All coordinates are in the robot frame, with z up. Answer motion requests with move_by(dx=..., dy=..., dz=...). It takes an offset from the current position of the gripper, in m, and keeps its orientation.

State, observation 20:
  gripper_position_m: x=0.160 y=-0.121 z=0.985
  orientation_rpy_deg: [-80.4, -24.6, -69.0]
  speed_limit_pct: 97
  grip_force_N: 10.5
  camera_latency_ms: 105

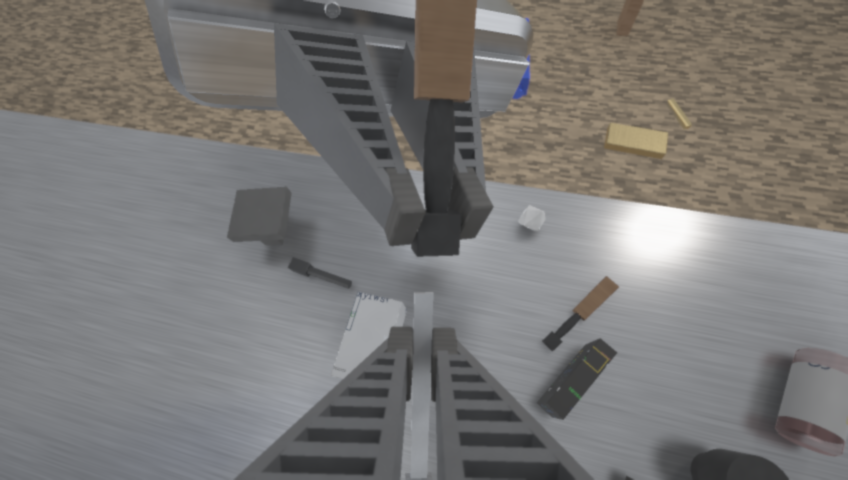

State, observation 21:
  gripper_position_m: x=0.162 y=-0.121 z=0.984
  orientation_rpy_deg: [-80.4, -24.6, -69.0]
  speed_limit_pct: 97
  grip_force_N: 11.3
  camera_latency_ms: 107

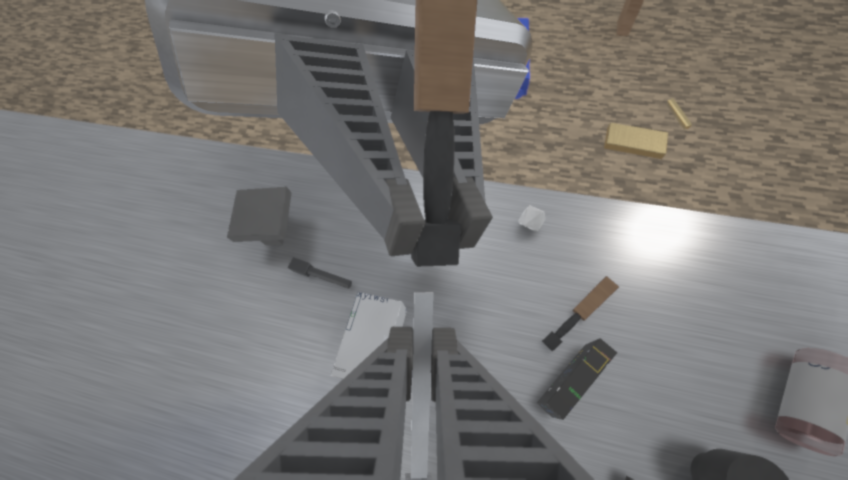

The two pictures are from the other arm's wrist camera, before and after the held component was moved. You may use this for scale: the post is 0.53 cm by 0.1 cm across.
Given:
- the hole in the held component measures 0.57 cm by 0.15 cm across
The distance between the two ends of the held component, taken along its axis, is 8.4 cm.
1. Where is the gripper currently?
x=0.162 y=-0.121 z=0.984
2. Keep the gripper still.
move_by(dx=0.000, dy=0.000, dz=0.000)
